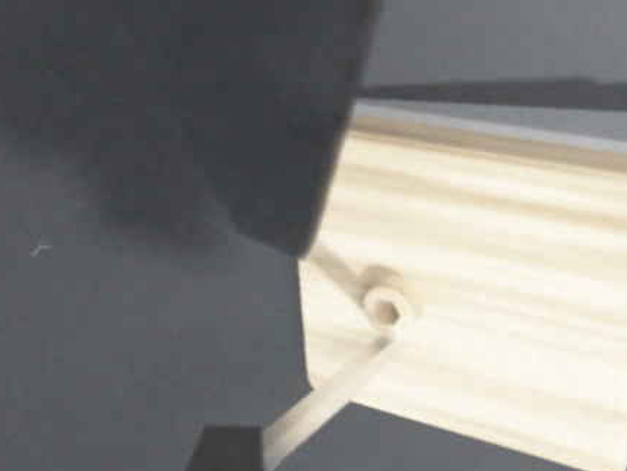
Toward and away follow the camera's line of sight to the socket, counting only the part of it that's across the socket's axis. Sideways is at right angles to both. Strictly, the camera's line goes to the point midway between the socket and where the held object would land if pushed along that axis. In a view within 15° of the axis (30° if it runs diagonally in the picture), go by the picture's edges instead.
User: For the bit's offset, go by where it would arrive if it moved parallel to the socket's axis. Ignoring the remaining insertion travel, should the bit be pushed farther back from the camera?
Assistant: No.

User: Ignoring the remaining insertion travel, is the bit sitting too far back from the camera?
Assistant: Yes.

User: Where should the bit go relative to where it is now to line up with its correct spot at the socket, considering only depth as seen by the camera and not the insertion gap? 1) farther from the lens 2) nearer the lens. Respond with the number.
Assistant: 2

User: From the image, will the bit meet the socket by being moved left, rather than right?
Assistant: Yes

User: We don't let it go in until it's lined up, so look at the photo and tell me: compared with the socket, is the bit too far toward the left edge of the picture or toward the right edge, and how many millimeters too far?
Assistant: Toward the right edge, 4.5 mm

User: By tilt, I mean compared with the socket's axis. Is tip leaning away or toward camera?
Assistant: away
